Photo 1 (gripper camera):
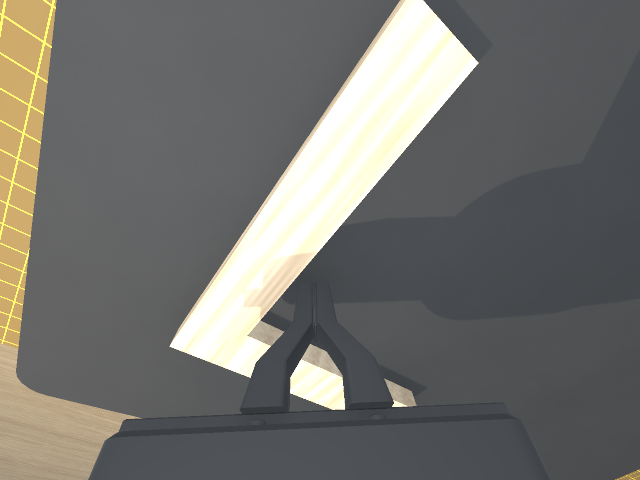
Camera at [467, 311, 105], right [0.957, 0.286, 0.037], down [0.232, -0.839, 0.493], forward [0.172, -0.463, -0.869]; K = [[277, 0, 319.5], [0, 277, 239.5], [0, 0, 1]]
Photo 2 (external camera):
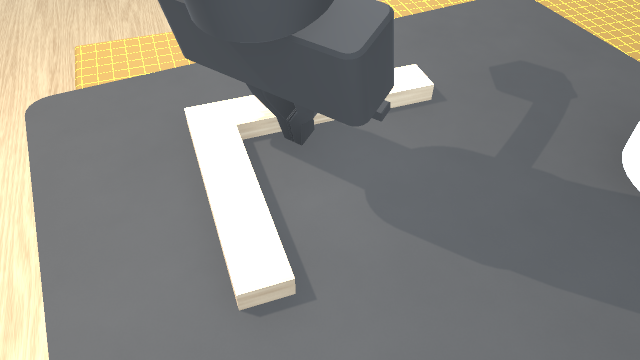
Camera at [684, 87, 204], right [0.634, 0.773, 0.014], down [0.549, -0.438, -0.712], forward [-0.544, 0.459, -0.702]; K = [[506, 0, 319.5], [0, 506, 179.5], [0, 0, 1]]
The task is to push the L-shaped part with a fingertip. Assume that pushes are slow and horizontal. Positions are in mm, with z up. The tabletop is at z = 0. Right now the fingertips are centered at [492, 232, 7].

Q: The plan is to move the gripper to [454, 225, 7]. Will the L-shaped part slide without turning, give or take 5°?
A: No.

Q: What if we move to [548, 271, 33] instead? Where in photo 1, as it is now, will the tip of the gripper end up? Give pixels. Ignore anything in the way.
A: [503, 290]
